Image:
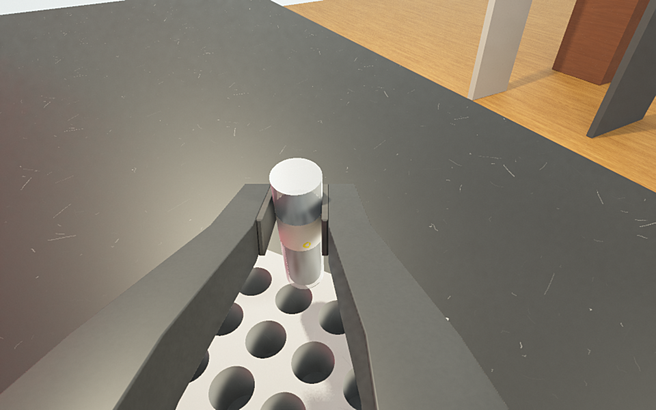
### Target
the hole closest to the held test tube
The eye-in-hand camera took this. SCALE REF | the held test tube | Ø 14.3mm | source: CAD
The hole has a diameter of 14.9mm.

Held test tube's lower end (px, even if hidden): [305, 273]
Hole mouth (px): [293, 298]
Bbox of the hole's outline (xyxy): [275, 282, 312, 314]
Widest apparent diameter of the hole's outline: 38 px
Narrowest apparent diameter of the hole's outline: 31 px
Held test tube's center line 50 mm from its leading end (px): [296, 180]
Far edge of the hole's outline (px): [292, 283]
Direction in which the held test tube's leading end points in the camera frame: [0.00, 0.66, 0.76]
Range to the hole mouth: 14.9 cm
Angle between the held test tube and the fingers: 64°
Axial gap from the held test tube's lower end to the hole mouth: 1.21 cm
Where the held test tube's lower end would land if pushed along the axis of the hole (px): [307, 292]
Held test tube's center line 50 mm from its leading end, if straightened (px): [292, 162]
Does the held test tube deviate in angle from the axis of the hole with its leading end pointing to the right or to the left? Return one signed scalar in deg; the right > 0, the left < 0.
0
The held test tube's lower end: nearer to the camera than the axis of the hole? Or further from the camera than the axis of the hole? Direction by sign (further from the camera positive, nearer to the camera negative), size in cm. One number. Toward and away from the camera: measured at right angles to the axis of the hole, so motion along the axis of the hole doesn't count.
0.14
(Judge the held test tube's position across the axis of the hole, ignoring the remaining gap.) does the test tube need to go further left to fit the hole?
yes
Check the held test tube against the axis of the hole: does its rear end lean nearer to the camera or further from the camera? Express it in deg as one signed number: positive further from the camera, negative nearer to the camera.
-9
